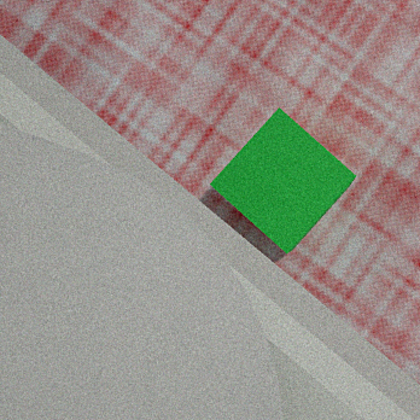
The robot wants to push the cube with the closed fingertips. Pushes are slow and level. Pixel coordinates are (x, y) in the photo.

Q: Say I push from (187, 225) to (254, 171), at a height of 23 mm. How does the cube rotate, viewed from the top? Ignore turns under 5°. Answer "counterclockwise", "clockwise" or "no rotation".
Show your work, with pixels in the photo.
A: In the photo, it goes mostly right.
The center of mass is at (286, 185).
The push's line passes above the center of mass.
Pushing right, above the center of mass, turns it clockwise.
Answer: clockwise
